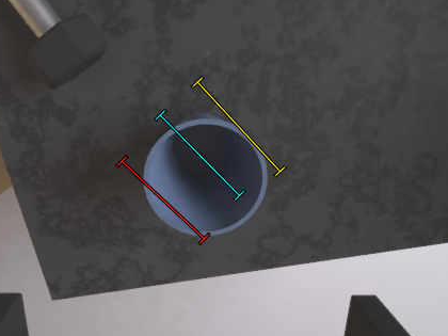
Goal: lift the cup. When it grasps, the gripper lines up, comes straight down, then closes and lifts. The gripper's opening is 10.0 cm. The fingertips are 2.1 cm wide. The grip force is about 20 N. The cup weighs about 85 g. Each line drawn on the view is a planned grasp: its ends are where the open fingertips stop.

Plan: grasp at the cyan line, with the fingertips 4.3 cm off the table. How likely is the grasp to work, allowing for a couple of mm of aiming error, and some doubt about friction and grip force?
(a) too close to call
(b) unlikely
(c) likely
c
